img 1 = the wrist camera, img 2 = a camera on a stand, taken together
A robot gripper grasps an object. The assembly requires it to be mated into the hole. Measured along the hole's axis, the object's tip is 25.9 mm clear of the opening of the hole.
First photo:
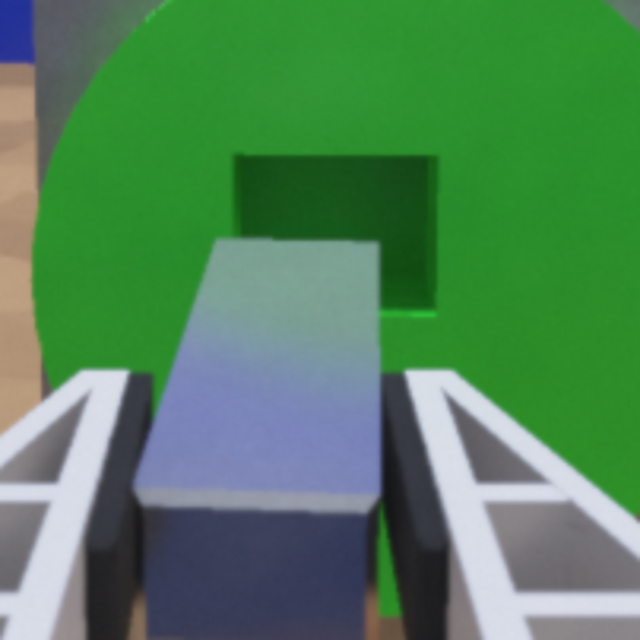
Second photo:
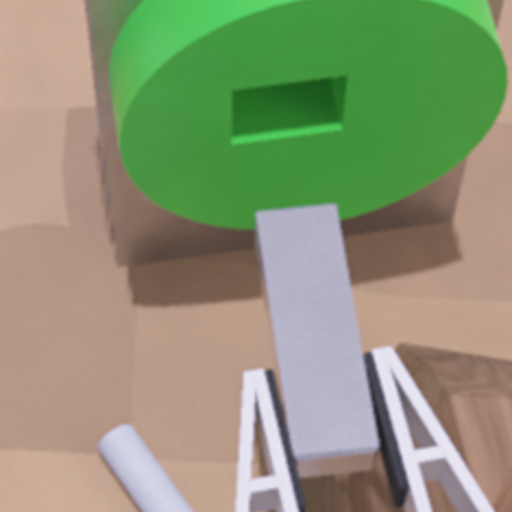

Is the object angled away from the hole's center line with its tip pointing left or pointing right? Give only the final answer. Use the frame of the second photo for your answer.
right
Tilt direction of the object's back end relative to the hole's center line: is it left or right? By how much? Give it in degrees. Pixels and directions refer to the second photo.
left, 2.6°
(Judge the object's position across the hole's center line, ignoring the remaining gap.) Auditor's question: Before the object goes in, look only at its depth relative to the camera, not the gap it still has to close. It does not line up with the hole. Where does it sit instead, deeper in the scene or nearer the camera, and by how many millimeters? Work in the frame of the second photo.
Nearer the camera, 1.9 mm
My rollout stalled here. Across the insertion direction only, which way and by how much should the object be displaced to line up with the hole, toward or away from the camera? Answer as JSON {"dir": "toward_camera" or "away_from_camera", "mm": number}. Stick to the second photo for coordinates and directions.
{"dir": "away_from_camera", "mm": 1.9}
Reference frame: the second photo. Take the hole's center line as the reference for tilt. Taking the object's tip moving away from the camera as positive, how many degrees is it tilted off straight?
-3.0°
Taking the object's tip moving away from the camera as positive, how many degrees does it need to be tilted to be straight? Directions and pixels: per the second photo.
3.0°
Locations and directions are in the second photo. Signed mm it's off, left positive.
3.4 mm
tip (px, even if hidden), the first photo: (297, 292)
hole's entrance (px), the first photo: (334, 235)
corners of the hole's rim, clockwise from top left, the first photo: (232, 154), (438, 155), (436, 316), (233, 314)
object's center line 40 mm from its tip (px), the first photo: (266, 498)
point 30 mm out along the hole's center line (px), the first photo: (337, 319)
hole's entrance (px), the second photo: (288, 110)
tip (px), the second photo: (294, 218)
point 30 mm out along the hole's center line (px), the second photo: (316, 237)
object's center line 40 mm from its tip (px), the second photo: (325, 413)
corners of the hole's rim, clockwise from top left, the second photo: (232, 90), (347, 74), (341, 129), (231, 144)
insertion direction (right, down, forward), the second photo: [-0.14, -0.86, 0.49]
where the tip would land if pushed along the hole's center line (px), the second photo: (270, 108)
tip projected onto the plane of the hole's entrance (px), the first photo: (301, 223)
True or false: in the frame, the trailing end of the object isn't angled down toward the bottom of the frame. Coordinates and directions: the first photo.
False
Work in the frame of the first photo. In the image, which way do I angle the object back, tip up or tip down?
Tip down
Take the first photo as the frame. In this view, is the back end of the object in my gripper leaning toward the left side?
Yes
